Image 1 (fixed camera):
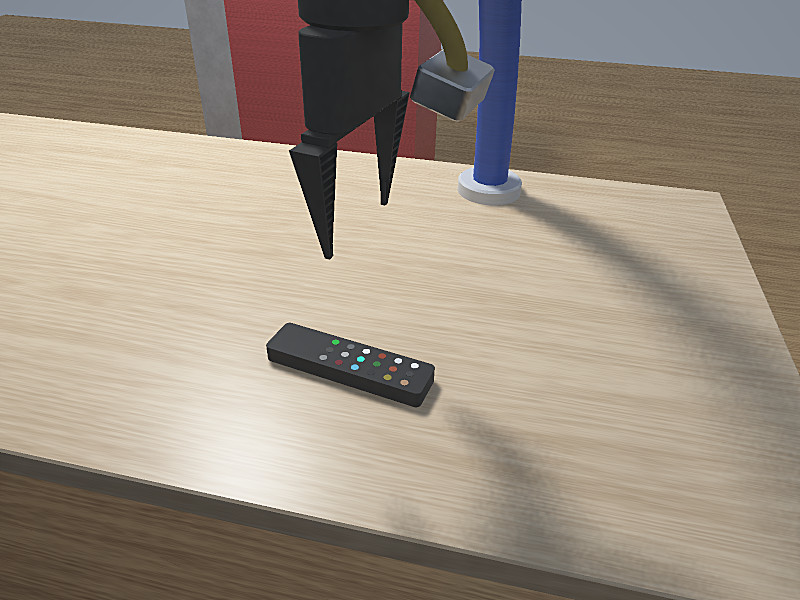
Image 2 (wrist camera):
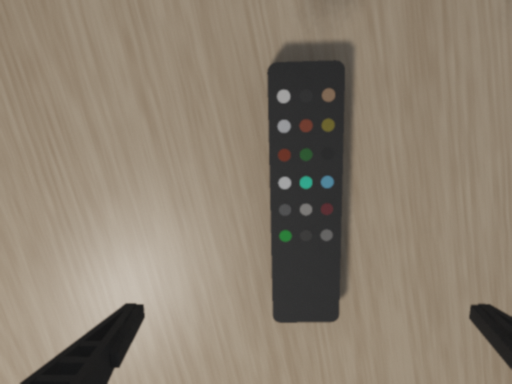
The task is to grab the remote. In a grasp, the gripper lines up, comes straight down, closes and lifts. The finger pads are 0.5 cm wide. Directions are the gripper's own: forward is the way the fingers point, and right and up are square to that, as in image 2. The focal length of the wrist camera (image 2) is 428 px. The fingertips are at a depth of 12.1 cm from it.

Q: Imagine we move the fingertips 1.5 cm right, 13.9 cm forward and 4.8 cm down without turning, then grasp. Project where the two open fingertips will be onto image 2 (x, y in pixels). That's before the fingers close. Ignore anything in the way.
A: (237, 260) and (383, 260)

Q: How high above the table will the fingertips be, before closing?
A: 0.5 cm

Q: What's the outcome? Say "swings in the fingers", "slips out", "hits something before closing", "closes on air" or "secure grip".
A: secure grip

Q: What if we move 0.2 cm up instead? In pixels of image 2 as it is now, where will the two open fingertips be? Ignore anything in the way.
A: (144, 303) and (469, 304)

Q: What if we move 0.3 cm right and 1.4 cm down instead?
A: (159, 351) and (474, 352)
